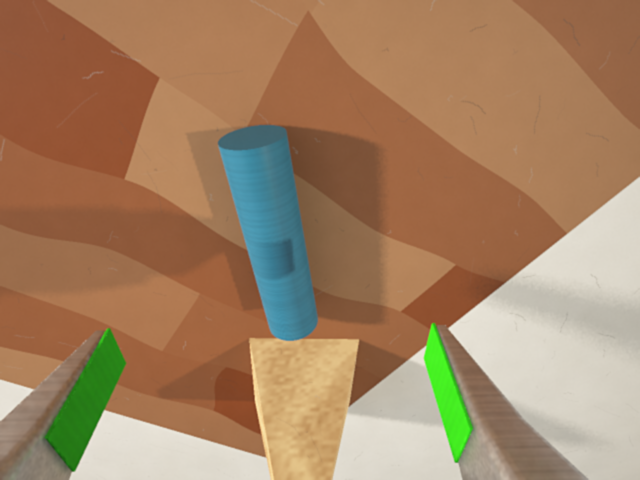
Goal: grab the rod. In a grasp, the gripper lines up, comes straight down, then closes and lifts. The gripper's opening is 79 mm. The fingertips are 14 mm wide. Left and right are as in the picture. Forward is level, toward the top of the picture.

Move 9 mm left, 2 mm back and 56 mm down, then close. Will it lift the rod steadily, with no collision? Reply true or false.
true

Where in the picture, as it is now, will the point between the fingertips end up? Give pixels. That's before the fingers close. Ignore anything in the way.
(261, 231)

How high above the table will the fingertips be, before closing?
8 mm
